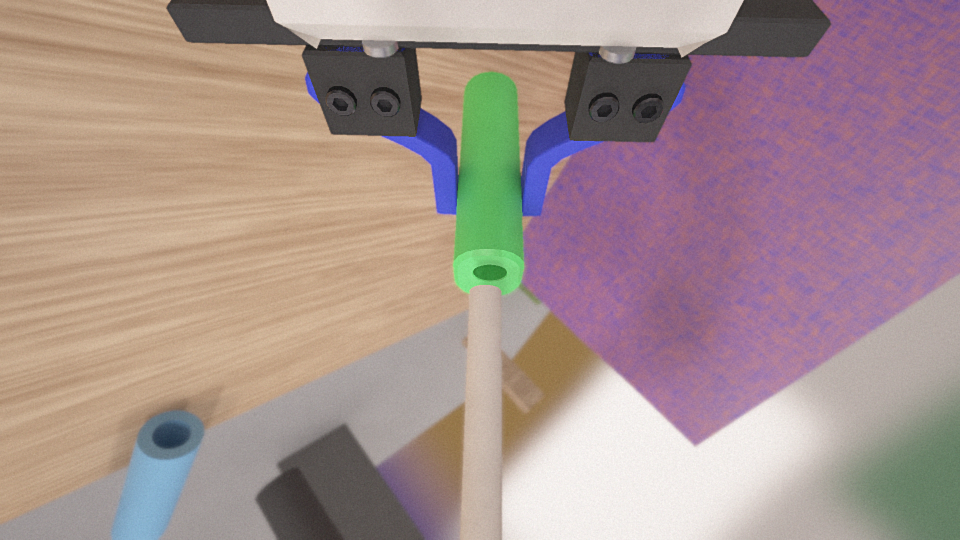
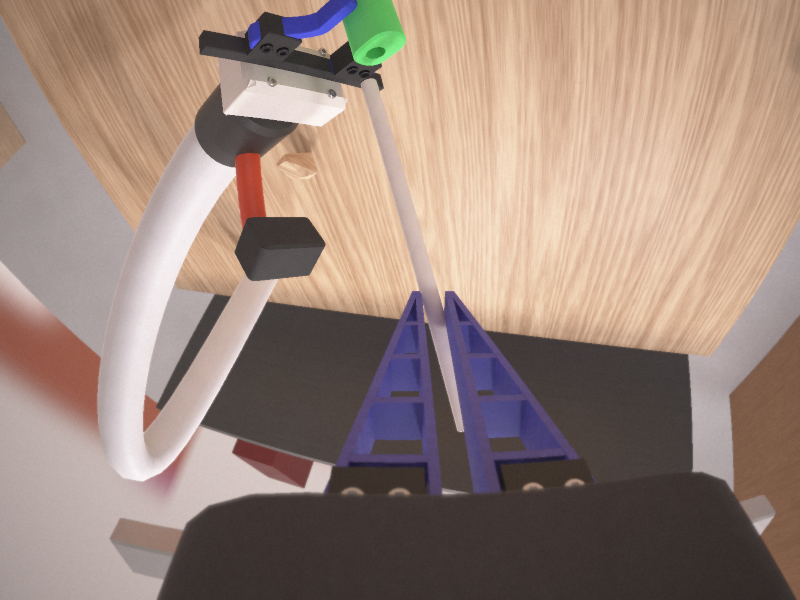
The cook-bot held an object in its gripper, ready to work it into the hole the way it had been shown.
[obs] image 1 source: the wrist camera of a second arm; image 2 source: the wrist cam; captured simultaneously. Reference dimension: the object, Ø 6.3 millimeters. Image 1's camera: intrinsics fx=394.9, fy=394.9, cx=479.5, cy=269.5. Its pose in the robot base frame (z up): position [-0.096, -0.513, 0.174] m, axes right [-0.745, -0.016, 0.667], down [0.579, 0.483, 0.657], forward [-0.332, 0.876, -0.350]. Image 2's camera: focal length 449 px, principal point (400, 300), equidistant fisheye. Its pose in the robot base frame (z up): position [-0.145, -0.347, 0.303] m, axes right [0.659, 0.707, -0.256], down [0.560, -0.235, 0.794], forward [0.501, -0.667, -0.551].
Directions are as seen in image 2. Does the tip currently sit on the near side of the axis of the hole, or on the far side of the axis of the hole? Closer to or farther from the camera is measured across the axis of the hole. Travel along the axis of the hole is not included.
Far side

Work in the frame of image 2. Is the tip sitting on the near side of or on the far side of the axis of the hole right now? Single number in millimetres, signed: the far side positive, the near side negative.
+6.0

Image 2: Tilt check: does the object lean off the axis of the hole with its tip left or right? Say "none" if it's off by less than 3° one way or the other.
none
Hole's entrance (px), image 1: (489, 273)
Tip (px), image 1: (485, 291)
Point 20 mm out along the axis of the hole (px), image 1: (488, 360)
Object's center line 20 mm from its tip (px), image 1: (483, 396)
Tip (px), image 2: (368, 83)
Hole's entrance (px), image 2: (375, 53)
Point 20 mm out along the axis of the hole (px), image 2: (389, 94)
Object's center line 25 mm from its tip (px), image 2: (384, 137)
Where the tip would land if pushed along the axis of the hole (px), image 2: (363, 65)
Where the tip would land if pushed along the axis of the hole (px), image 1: (486, 254)

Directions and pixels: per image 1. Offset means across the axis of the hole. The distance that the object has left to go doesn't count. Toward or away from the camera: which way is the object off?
Toward the camera

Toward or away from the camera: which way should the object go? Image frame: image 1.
Away from the camera
